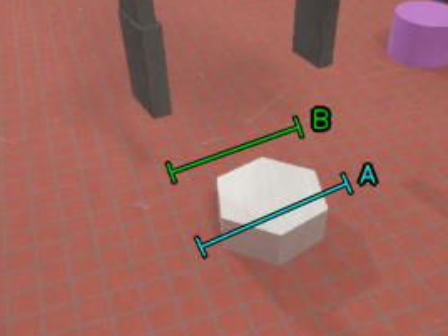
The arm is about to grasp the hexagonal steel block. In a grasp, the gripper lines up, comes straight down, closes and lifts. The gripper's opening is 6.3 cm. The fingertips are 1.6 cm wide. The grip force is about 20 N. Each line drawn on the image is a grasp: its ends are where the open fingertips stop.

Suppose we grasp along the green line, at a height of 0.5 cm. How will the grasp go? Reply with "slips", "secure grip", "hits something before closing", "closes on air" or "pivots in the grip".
closes on air
